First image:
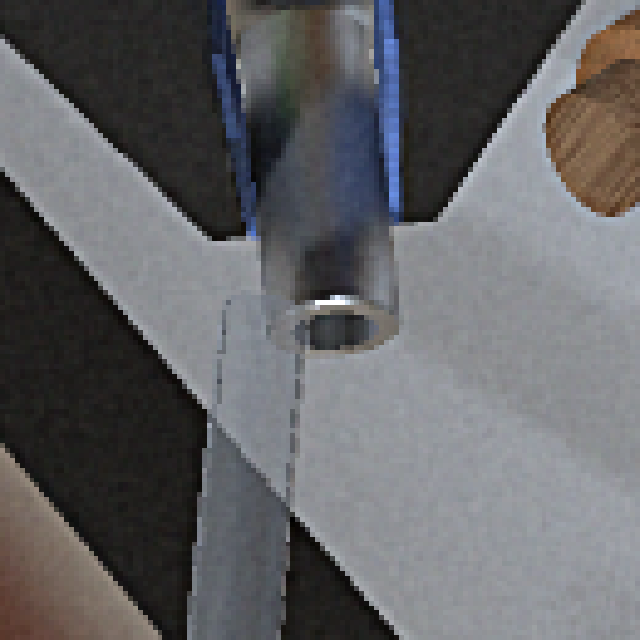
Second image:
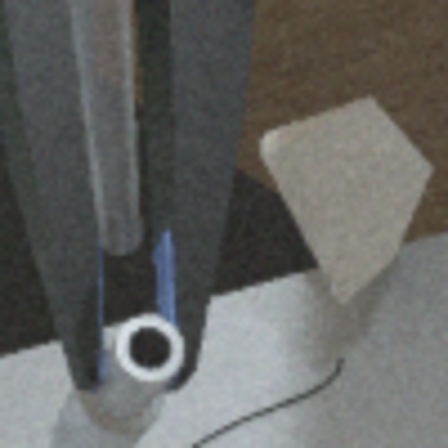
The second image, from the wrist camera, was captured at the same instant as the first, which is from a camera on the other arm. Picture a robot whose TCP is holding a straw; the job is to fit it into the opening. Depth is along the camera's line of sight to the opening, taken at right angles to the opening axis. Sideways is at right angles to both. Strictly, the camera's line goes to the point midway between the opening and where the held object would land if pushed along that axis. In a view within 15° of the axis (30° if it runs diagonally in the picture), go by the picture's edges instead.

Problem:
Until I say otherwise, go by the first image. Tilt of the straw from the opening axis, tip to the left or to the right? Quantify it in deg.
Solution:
10 deg right
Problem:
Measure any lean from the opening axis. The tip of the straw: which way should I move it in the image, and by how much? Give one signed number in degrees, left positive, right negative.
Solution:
10°
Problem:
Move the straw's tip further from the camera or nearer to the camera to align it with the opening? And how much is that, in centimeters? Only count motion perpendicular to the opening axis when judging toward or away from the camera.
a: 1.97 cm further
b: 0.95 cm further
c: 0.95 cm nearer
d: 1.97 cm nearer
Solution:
a
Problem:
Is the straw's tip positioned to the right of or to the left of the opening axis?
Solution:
left
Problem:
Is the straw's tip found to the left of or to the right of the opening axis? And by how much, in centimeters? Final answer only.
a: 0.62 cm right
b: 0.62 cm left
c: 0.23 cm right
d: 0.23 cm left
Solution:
b
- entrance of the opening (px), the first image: (334, 331)
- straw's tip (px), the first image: (264, 312)
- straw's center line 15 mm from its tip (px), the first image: (248, 481)
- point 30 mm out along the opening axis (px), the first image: (365, 627)
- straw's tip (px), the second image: (120, 235)
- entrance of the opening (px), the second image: (149, 348)
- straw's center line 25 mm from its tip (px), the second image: (115, 187)
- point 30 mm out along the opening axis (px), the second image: (179, 302)
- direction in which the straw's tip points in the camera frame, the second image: [-0.05, 0.21, 0.98]
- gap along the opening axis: 0.63 cm
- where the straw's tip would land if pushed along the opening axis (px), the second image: (115, 246)
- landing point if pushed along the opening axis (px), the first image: (258, 244)
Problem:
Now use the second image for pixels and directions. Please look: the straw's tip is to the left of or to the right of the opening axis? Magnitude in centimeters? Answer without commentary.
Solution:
1.47 cm left
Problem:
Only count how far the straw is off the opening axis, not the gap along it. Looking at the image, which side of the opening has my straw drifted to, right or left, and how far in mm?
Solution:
Left, 14.7 mm
